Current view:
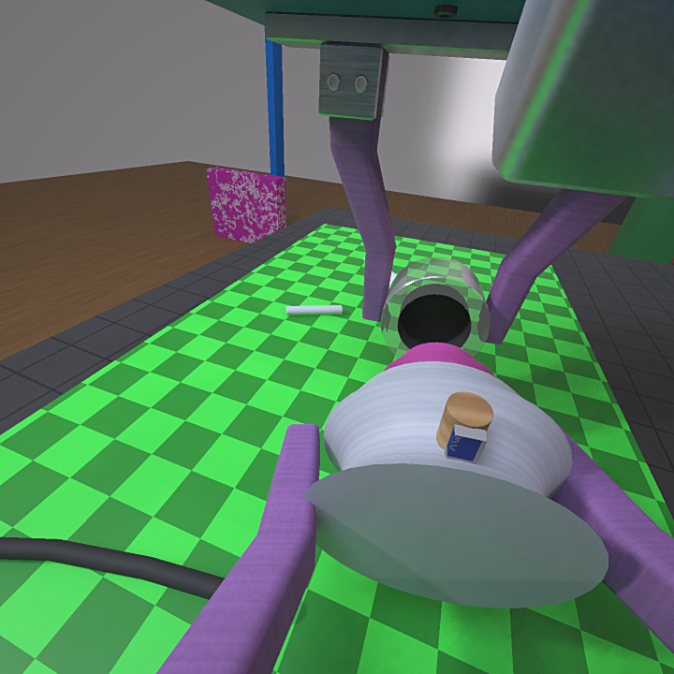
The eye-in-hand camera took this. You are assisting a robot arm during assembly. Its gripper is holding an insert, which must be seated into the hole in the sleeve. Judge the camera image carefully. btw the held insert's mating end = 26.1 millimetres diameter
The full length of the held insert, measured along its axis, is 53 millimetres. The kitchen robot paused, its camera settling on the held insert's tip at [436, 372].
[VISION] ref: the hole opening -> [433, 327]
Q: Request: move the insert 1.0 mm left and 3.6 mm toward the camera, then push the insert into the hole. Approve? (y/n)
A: No. Swing the insert's back end 7 deg toward the camera, pivoting on its tip. Then make that move, and push it straight in.
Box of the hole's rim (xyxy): [397, 294, 471, 356]
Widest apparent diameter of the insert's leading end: 80 px
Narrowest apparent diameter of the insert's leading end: 57 px
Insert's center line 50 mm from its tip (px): [434, 534]
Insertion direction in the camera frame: [0.24, -0.49, 0.84]
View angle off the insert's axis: 42 deg
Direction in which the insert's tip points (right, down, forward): [0.23, -0.60, 0.77]

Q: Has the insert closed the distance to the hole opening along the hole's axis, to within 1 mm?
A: No
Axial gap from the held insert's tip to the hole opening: 24.7 mm
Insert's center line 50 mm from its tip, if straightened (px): [437, 518]
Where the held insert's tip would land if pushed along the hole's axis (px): [436, 335]
